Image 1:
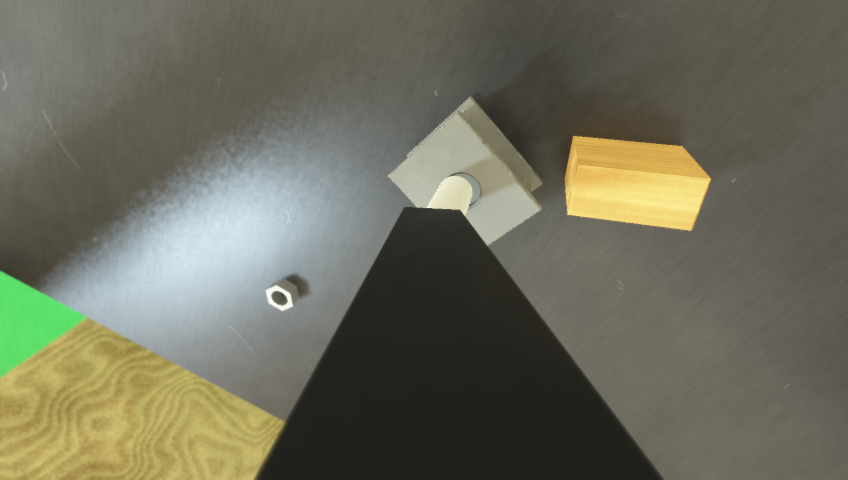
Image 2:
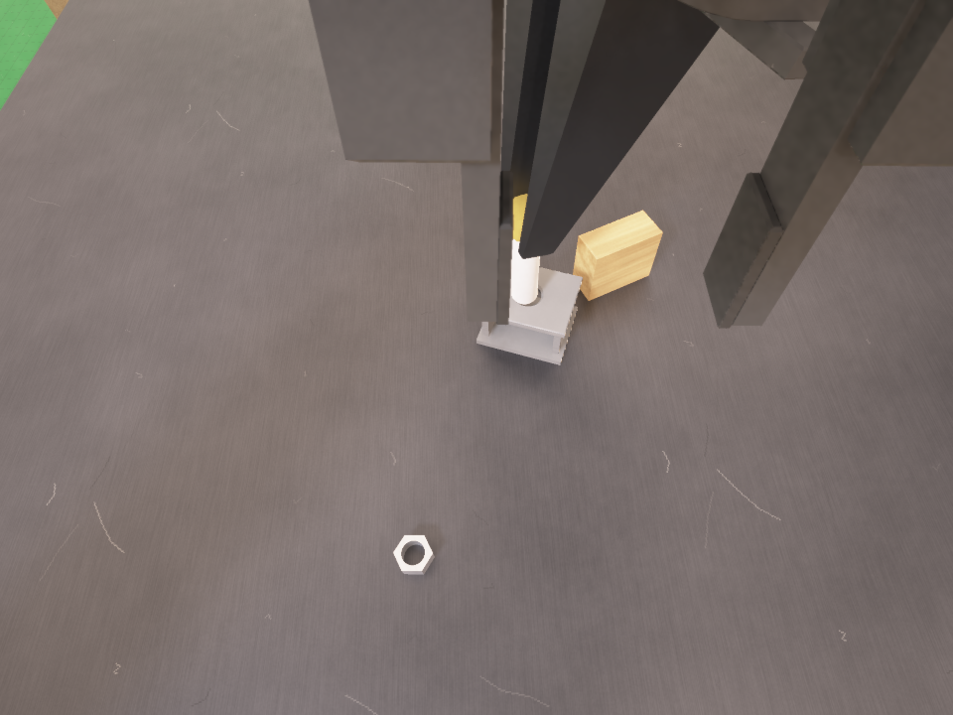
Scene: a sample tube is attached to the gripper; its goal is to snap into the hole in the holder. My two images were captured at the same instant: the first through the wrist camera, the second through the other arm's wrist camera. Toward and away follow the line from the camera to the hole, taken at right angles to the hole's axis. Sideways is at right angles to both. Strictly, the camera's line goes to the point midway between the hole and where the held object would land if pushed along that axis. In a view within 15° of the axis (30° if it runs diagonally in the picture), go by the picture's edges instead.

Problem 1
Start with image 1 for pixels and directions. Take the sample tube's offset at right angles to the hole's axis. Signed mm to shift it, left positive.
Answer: -1.7 mm

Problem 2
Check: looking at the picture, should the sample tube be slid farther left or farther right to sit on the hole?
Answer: Farther right

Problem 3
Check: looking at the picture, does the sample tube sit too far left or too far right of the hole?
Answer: Too far left
